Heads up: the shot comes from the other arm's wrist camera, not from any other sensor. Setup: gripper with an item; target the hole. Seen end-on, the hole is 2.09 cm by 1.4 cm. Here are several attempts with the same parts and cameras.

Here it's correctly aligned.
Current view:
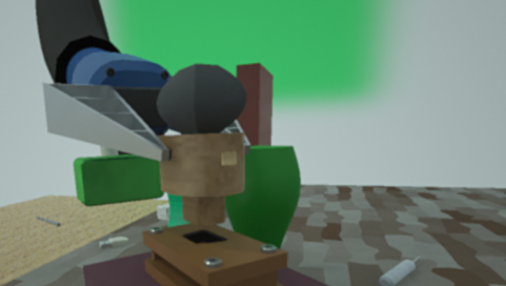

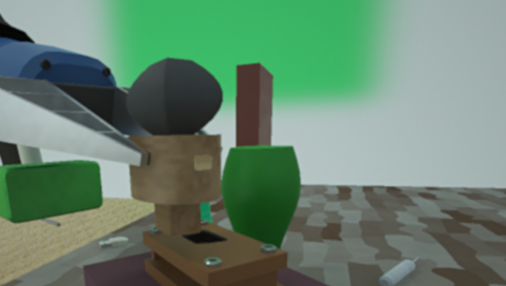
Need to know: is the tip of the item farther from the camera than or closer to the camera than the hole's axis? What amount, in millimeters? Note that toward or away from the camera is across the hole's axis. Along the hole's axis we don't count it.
Closer, 13 mm
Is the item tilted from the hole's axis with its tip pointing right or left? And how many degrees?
Left, 1°
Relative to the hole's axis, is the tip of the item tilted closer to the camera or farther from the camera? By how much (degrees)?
0°
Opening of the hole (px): [202, 237]

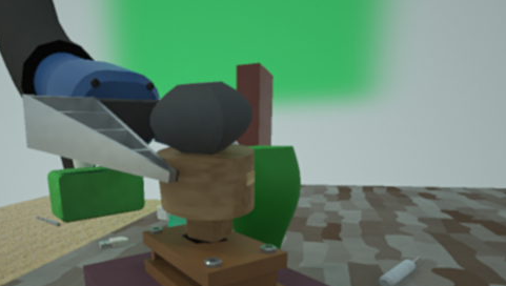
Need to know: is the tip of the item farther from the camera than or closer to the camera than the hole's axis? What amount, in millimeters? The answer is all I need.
0 mm
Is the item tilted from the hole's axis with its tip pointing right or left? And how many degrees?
Right, 2°
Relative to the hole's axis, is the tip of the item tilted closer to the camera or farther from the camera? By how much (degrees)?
Farther, 9°
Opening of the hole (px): [202, 237]

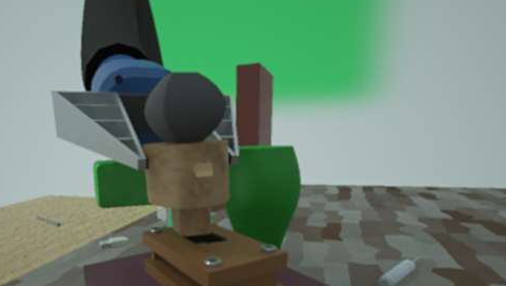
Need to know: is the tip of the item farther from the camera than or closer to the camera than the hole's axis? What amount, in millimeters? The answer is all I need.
Closer, 4 mm
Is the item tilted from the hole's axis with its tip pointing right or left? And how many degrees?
Right, 2°
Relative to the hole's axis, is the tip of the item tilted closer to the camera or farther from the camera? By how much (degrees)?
Farther, 1°
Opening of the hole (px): [202, 237]

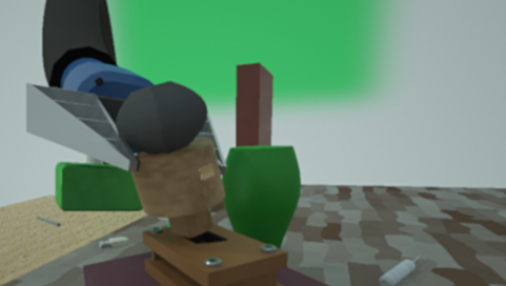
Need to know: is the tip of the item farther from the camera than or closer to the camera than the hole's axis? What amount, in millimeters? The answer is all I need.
Farther, 3 mm
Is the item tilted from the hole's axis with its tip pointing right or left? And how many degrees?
Right, 13°
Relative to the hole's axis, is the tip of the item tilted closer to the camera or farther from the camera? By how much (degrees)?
Farther, 7°
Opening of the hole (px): [202, 237]

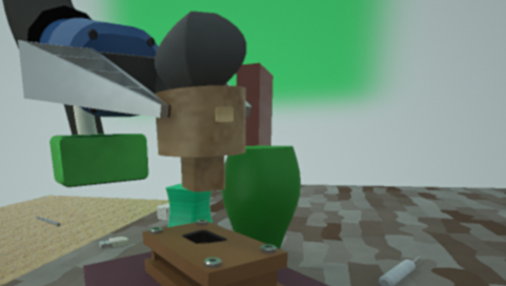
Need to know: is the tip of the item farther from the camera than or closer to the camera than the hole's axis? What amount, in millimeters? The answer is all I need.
Closer, 6 mm
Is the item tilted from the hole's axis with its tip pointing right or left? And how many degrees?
0°
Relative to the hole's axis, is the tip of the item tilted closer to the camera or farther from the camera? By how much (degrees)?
Farther, 1°
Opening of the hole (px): [202, 237]
